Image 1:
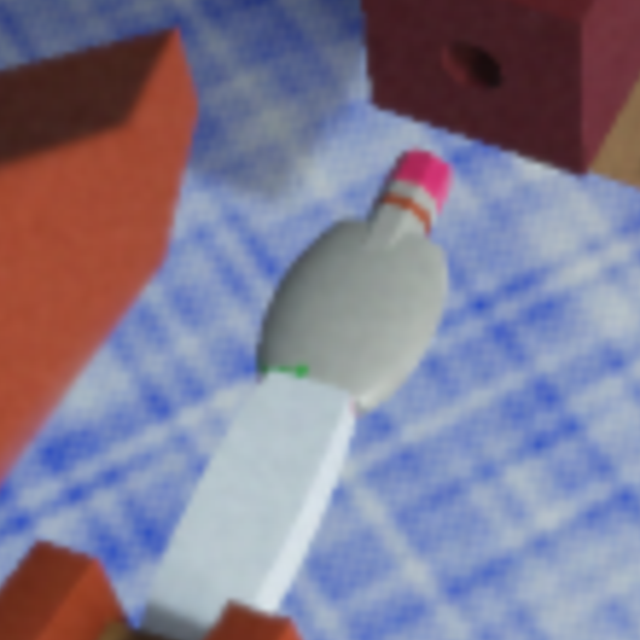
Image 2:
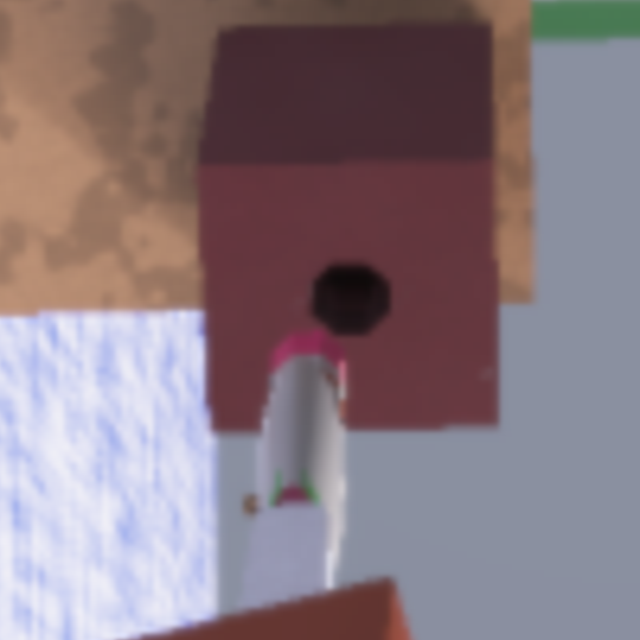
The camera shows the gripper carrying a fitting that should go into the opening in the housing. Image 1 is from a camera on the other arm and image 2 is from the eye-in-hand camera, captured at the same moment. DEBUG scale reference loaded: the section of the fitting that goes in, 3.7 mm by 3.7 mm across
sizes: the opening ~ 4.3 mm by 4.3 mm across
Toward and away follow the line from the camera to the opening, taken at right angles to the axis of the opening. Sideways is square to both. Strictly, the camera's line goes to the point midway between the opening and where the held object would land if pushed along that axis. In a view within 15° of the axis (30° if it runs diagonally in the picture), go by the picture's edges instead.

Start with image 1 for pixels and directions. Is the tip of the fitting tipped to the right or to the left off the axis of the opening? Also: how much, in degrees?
3.6° left
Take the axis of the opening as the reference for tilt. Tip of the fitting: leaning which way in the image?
Left
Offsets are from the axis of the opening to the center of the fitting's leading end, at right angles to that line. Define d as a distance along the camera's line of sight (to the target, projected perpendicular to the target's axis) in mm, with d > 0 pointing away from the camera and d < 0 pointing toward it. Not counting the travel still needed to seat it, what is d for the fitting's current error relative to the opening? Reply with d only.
1.8
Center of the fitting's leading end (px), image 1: [425, 167]
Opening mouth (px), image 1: [472, 66]
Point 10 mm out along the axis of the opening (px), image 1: [406, 176]
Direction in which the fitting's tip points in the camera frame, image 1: [0.34, -0.72, 0.61]
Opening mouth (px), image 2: [350, 298]
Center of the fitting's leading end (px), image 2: [309, 361]
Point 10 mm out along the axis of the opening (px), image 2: [345, 378]
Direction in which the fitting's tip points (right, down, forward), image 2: [-0.05, -0.37, 0.93]
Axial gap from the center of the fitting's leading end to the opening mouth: 7.5 mm
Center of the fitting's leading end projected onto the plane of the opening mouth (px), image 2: [314, 301]
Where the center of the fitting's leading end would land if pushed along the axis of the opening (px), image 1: [474, 85]
